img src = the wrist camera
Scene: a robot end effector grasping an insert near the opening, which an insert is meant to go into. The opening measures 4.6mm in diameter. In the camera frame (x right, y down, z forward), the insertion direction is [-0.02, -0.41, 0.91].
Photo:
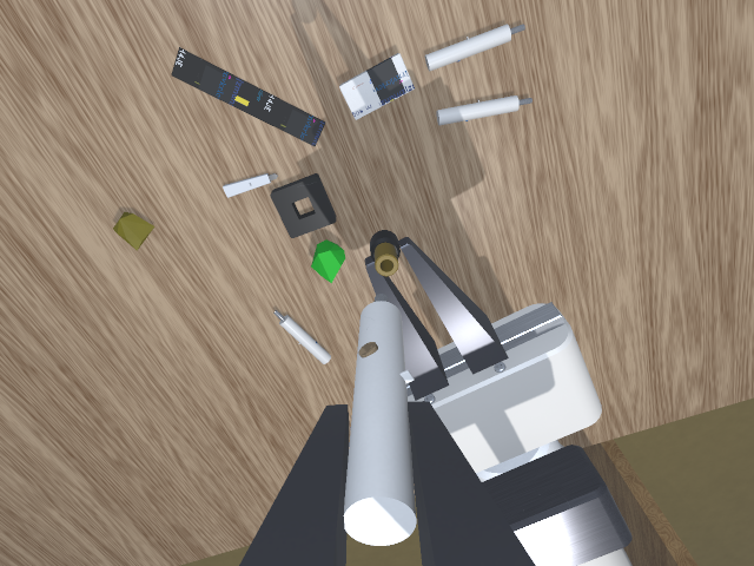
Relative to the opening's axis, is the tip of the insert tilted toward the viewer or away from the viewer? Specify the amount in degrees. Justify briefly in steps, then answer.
If it were straight, the insert would be seen about 26° from end-on
It's seen about 28° from end-on
Its rear end leans 28 - 26 = 2° away from the viewer, so its tip points toward the viewer
Final answer: Toward, 2 degrees
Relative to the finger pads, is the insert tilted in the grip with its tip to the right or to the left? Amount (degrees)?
Right, 2 degrees
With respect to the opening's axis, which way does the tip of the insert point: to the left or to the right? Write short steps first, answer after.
Tip at (381, 299)
50 mm back along its center line: (380, 418)
If it were straight, that would be at (389, 411)
The difference has a component of 9.5 px to the left
At about 5.02 px/mm, that's 9.5 / 5.02 = 1.9 mm
Its rear end leans asin(1.9 / 50) = 2° that way, so its tip points to the right
Final answer: Right
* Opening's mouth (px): (386, 265)
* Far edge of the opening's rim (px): (387, 271)
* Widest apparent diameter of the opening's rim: 13 px
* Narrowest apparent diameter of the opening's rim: 12 px
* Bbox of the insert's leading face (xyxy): [374, 293, 388, 305]
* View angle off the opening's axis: 22 degrees
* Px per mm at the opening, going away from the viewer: 2.7
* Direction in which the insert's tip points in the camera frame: [0.01, -0.44, 0.90]
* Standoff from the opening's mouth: 25.4 mm
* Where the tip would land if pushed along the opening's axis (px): (378, 266)
